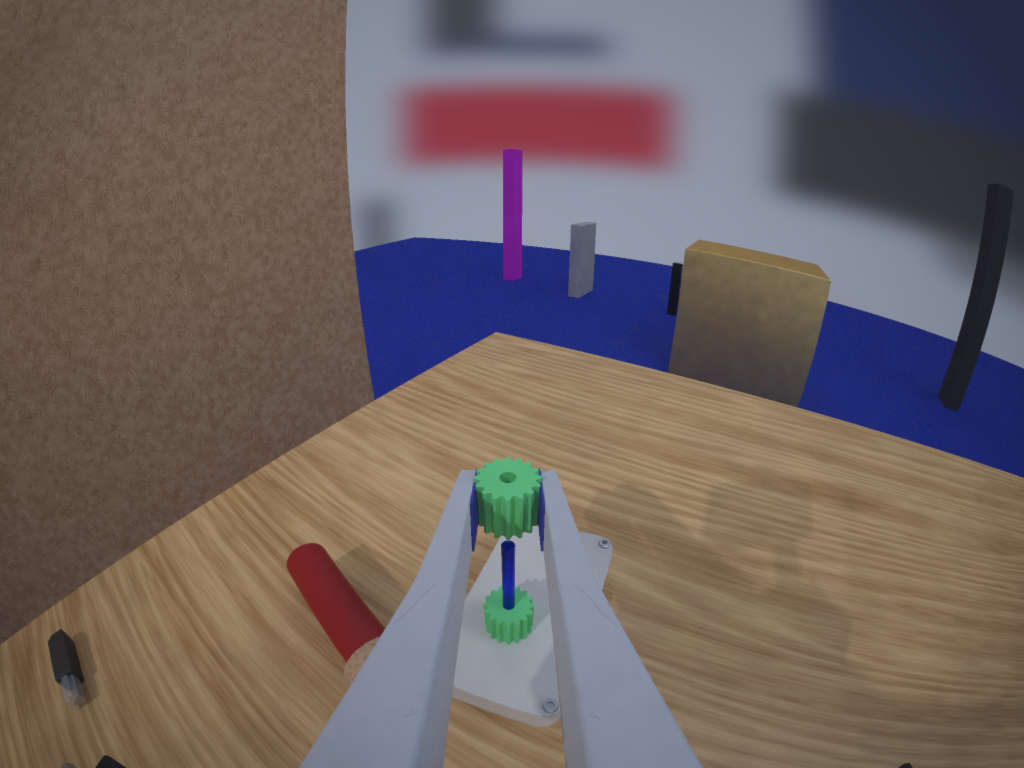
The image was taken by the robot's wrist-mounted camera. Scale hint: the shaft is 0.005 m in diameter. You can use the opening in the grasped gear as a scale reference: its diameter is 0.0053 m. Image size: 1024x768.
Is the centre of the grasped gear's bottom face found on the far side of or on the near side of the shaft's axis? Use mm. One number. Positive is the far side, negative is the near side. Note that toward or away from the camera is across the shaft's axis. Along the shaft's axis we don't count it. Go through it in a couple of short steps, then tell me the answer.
Bottom at x=508, y=516, shaft at x=508, y=544
Gap along the axis ≈ 11.7 mm
Pushed straight on, it lands at x=508, y=539
Its miss has a component of 5.0 px to the far side
Scale that way ≈ 2.11 px/mm
Offset = 5.0 / 2.11 = 2.4 mm
Answer: +2.4
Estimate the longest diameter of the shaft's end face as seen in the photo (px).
11
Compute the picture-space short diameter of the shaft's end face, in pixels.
8
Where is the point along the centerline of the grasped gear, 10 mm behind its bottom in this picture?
x=507, y=495
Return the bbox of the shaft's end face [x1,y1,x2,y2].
[502, 540, 513, 548]
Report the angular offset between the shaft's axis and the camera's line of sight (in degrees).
41
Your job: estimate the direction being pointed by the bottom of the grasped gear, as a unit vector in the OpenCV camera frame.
[0.00, 0.89, 0.46]
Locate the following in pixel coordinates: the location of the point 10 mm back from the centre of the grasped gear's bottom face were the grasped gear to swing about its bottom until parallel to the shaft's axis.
x=507, y=495
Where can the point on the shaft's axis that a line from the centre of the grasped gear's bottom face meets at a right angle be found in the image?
x=507, y=521
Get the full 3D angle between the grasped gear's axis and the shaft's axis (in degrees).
0
